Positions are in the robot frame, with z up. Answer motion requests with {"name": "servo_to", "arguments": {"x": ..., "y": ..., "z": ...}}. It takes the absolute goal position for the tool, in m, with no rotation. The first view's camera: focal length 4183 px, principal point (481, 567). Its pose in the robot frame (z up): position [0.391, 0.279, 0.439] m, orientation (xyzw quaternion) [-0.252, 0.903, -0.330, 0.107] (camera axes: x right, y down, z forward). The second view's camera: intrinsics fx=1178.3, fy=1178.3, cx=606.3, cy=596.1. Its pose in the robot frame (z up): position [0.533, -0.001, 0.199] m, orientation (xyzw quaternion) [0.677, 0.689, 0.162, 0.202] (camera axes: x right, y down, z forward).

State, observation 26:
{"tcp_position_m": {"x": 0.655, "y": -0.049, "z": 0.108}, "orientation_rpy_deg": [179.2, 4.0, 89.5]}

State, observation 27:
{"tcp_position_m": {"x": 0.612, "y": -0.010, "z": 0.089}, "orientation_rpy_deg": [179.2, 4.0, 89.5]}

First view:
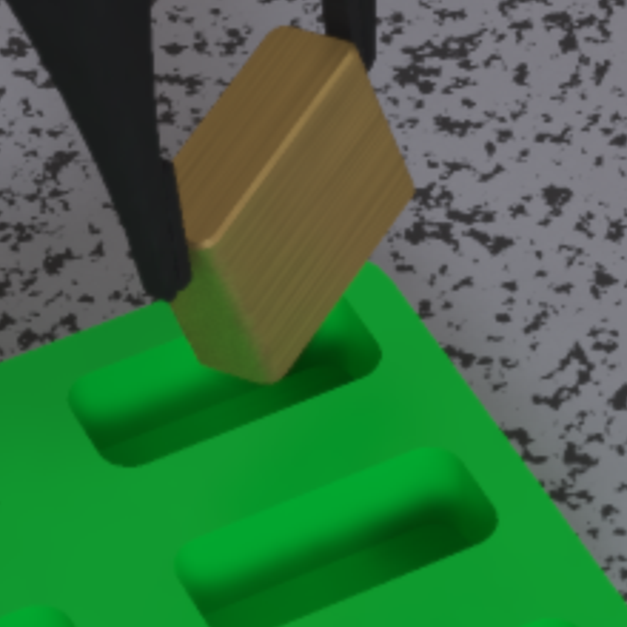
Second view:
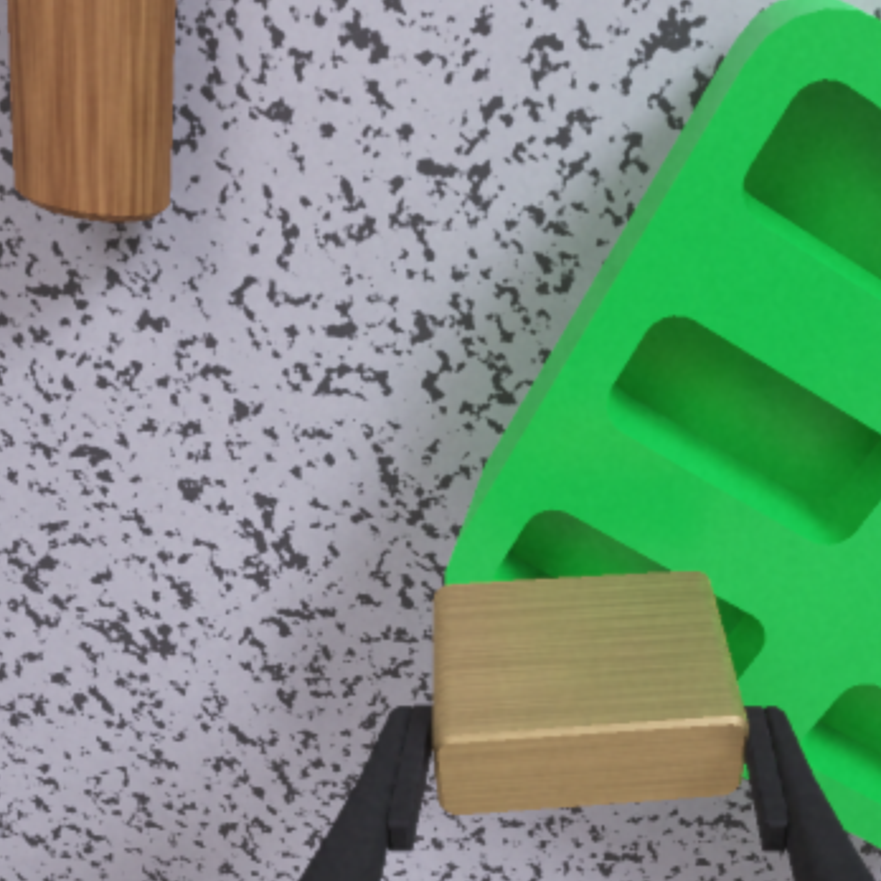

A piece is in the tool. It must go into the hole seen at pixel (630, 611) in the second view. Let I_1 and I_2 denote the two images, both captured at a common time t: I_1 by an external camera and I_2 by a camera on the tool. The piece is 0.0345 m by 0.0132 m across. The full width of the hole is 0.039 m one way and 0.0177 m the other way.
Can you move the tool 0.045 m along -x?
{"name": "servo_to", "arguments": {"x": 0.567, "y": -0.010, "z": 0.089}}
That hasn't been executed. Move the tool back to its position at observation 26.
{"name": "servo_to", "arguments": {"x": 0.655, "y": -0.049, "z": 0.108}}
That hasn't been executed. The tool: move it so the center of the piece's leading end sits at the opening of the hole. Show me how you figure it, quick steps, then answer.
Now at {"x": 0.612, "y": -0.010, "z": 0.089}
Move by {"x": 0.009, "y": 0.007, "z": -0.017}
x: 0.612 + 0.009 = 0.621
y: -0.010 + 0.007 = -0.003
z: 0.089 - 0.017 = 0.072
Answer: {"name": "servo_to", "arguments": {"x": 0.621, "y": -0.003, "z": 0.072}}
